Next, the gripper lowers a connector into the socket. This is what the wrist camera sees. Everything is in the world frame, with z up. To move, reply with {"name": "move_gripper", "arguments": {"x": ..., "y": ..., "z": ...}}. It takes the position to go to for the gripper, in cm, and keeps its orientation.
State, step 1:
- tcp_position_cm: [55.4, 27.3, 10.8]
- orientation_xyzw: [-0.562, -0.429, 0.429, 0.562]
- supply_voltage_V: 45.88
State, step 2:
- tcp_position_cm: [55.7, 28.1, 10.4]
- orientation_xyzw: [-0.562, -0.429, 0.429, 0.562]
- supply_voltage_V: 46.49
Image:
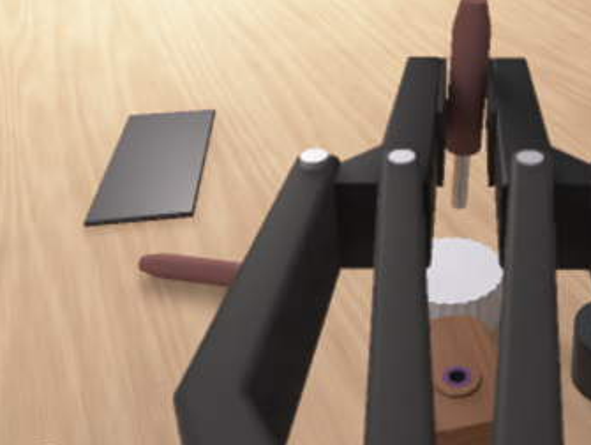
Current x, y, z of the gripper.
[55.7, 28.1, 10.4]

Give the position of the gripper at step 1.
[55.4, 27.3, 10.8]

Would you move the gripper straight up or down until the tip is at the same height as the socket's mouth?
{"name": "move_gripper", "arguments": {"x": 55.7, "y": 28.1, "z": 5.2}}
